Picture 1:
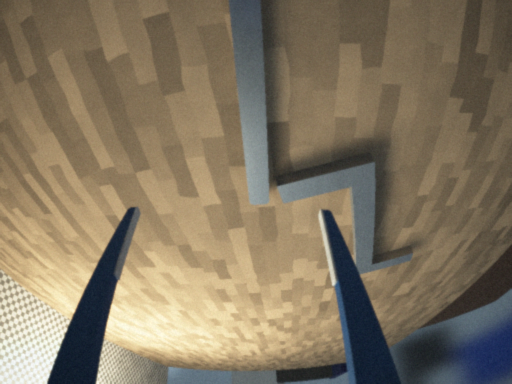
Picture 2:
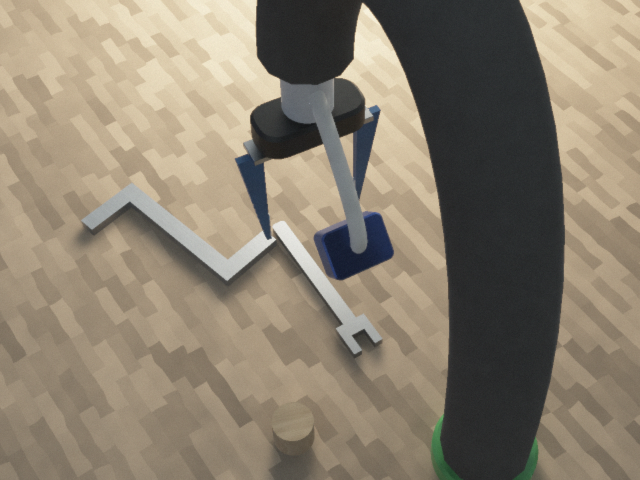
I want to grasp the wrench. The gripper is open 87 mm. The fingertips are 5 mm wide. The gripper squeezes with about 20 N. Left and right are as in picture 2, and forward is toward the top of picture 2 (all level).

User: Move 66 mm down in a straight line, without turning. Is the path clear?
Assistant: No.
